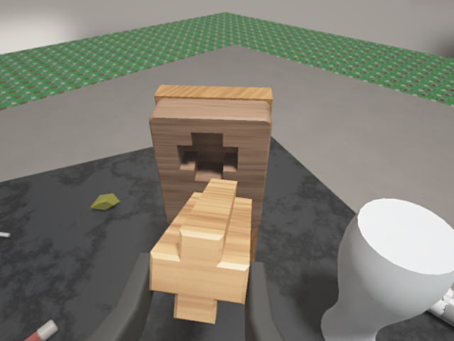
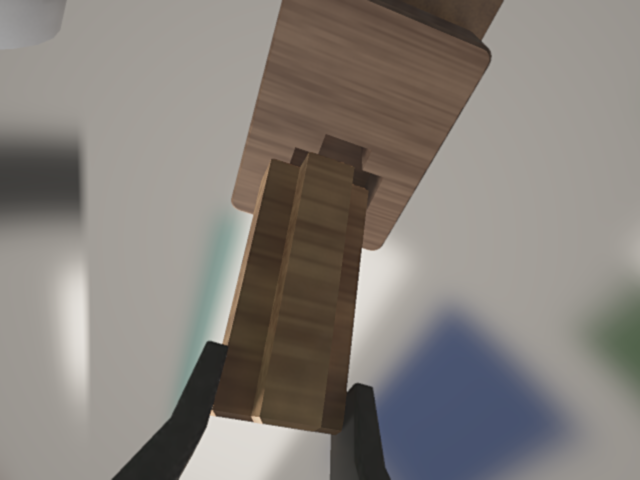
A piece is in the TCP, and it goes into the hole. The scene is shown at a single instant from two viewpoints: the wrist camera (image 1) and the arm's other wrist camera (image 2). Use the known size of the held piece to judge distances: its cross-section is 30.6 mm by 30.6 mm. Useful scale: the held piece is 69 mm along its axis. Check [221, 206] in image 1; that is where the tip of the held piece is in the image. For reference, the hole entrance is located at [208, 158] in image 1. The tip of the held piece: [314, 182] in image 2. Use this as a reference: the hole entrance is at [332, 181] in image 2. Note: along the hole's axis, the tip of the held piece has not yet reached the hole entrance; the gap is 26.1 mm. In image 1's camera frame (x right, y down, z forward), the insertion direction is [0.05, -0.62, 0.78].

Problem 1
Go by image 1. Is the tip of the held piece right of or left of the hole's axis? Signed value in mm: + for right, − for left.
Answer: 11.1

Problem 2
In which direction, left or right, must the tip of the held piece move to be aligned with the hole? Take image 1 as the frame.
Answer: Left

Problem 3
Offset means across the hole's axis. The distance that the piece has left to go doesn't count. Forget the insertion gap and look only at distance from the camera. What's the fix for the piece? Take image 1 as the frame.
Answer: Move it toward the camera.

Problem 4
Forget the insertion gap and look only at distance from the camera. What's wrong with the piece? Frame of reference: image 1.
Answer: Too far from the camera.

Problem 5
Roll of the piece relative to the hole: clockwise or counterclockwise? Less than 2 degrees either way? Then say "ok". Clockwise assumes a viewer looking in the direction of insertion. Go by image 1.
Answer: Clockwise

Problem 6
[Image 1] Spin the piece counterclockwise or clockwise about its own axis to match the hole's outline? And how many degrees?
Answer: Counterclockwise, 3.2 degrees

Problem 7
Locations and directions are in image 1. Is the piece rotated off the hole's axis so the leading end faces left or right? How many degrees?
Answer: Right, 6.0 degrees

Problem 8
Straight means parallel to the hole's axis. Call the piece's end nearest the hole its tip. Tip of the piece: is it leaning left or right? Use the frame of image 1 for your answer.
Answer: Right.

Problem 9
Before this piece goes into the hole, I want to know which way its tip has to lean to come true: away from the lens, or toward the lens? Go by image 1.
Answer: Toward the lens

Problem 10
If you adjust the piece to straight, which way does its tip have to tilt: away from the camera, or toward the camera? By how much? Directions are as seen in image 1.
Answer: Toward the camera, 26.1 degrees
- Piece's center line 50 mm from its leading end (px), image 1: [206, 251]
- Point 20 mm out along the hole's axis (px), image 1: [204, 181]
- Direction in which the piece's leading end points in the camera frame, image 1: [0.09, -0.20, 0.97]
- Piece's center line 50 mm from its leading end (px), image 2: [286, 345]
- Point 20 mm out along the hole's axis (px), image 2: [330, 211]
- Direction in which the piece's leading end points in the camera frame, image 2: [0.14, -0.90, 0.42]
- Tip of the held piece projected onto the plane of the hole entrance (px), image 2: [318, 145]
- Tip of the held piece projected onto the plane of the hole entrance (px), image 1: [224, 176]
